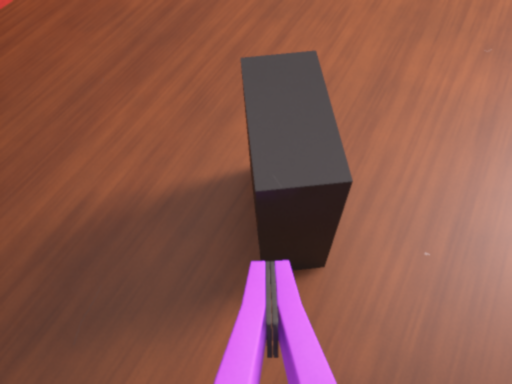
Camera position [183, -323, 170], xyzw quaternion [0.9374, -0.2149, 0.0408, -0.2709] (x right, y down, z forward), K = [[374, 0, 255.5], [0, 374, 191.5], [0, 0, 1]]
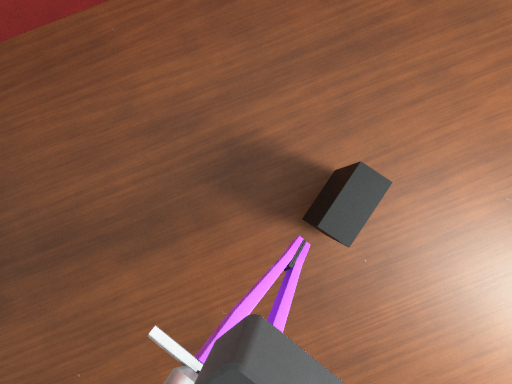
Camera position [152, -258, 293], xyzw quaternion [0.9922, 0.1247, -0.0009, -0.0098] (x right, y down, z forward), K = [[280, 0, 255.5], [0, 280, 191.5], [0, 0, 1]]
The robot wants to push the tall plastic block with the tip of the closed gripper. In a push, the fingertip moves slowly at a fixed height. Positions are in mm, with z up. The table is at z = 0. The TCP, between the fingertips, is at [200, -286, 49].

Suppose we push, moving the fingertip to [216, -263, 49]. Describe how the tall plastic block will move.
It slides along with almost no turn.

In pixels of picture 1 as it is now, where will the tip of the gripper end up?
[280, 205]

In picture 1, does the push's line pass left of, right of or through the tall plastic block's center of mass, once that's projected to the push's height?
Through it

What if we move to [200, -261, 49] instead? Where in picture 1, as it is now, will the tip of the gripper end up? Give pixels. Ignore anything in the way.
[240, 217]

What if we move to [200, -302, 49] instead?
[293, 322]

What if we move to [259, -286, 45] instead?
[410, 213]

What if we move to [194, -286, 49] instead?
[252, 284]

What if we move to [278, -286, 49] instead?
[457, 188]

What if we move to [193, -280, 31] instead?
[245, 287]

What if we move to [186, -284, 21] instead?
[235, 311]
